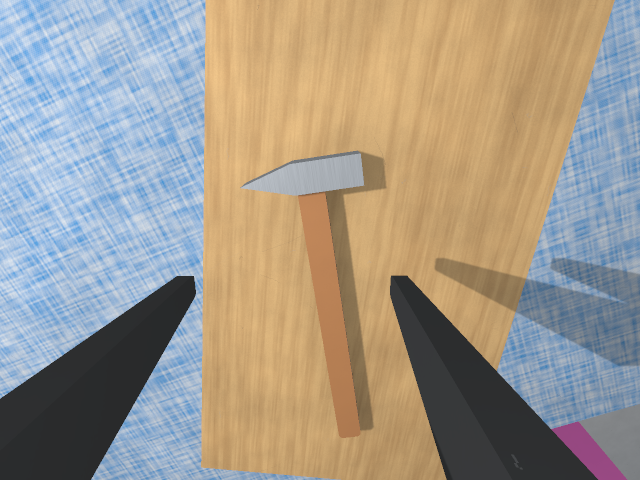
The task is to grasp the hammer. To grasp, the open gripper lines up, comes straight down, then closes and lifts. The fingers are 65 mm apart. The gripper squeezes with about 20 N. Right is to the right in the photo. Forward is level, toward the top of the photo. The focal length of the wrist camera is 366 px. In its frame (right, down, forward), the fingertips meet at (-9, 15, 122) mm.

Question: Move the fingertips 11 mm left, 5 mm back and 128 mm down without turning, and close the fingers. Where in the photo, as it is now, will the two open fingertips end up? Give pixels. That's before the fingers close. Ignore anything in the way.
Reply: (242, 207) and (339, 207)

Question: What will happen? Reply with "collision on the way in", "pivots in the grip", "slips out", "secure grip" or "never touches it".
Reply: secure grip

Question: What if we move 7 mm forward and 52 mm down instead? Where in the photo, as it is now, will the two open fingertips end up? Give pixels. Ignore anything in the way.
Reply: (230, 222) and (371, 222)

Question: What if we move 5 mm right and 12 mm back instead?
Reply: (212, 317) and (401, 317)

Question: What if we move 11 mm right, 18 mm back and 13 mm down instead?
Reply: (239, 312) and (409, 311)

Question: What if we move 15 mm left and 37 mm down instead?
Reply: (188, 247) and (340, 246)

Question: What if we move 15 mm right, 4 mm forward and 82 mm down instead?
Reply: (271, 211) and (391, 210)

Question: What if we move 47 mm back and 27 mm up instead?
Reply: (182, 462) and (396, 463)

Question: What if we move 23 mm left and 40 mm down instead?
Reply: (172, 244) and (320, 243)

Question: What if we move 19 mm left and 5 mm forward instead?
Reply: (136, 271) and (333, 271)
